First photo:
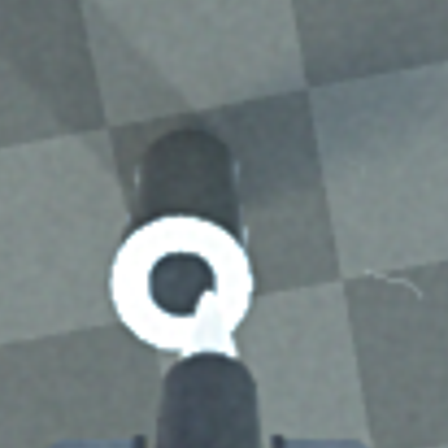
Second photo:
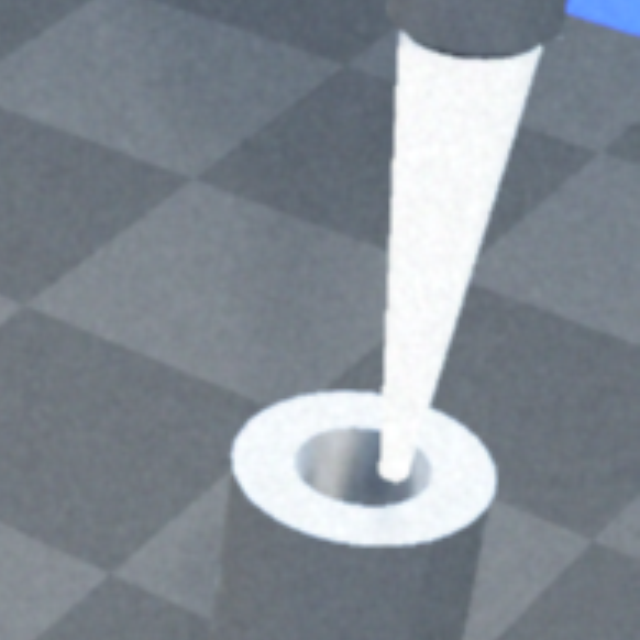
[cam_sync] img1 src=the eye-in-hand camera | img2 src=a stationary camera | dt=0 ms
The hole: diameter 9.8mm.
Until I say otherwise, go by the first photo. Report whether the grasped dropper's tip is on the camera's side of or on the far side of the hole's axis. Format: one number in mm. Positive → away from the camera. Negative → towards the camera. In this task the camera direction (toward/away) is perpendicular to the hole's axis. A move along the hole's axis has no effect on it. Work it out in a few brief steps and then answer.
The first photo: tip at (208, 298), hole at (181, 284)
The second photo: tip at (394, 472), hole at (363, 466)
Let g be the gap along the axis, d the offset away from the first photo's camera, and s the offset to the right in the first photo
s ≈ 3.6 mm
In the first photo it looks 1.7 mm out along the axis: 0.29 g + 0.96 d - 0.03 s = 1.7
In the second photo it looks -0.1 mm out along the axis: 0.81 g - 0.46 d - 0.36 s = -0.1
Solving: g = 2.2 mm, d = 1.2 mm
So: 1.2
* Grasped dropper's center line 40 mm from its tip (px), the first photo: (208, 414)
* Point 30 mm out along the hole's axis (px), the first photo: (176, 362)
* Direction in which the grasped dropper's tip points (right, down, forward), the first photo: [0.00, -0.27, 0.96]
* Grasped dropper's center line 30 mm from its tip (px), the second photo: (462, 85)
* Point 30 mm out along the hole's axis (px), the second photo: (426, 87)
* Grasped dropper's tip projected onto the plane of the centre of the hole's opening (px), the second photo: (389, 496)
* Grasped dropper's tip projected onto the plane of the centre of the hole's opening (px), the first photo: (208, 293)
